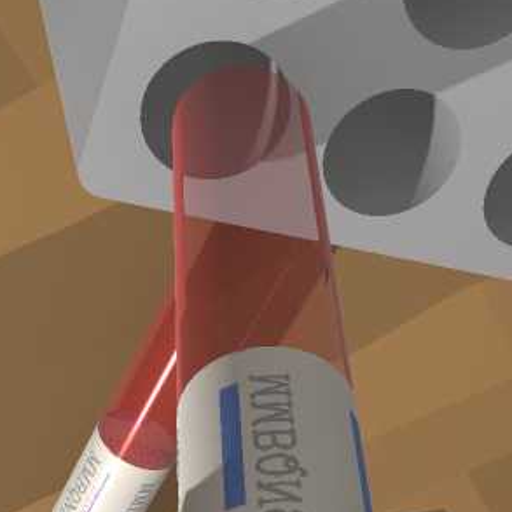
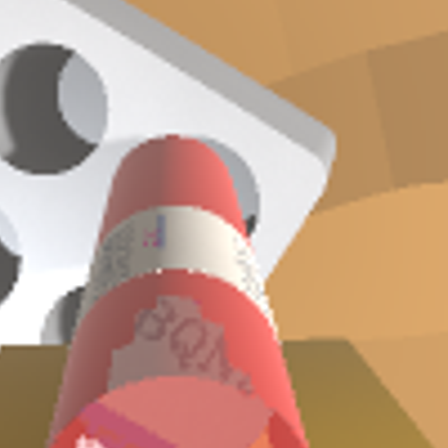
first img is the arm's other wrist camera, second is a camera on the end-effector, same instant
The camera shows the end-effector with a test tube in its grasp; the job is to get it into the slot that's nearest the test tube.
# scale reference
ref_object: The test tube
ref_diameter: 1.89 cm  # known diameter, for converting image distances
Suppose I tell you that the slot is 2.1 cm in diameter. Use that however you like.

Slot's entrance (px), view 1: (216, 113)
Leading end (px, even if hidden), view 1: (241, 127)
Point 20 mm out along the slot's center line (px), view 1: (246, 195)
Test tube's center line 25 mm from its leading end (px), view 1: (250, 231)
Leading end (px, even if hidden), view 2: (171, 195)
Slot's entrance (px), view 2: (192, 202)
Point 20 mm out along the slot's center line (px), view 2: (173, 221)
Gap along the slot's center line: 2.7 mm
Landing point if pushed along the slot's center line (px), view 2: (174, 193)
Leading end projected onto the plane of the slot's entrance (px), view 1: (237, 116)
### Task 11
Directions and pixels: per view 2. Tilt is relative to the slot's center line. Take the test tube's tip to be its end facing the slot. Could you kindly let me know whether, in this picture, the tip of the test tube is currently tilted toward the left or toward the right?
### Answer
The tip is tilted toward the left.
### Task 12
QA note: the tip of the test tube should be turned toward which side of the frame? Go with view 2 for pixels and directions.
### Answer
Right
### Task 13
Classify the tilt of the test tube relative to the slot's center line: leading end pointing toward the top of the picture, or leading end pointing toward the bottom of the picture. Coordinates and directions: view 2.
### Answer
Up
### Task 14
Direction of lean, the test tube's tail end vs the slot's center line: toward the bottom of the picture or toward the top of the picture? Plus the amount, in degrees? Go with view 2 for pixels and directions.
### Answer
3.0 deg down
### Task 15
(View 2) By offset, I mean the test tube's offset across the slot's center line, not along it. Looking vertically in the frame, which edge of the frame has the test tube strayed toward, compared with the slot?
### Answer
The top edge
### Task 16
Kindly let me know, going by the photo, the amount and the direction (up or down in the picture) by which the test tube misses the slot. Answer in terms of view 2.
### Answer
Up, 1.5 mm
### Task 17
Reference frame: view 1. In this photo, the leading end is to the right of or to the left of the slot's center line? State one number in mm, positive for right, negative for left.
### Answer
+2.6
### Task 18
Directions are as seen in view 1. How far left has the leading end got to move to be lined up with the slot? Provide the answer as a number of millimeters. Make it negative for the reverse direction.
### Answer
+2.6
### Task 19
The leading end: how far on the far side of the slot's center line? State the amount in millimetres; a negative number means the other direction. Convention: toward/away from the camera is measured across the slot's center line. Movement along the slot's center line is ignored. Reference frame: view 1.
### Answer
+1.8
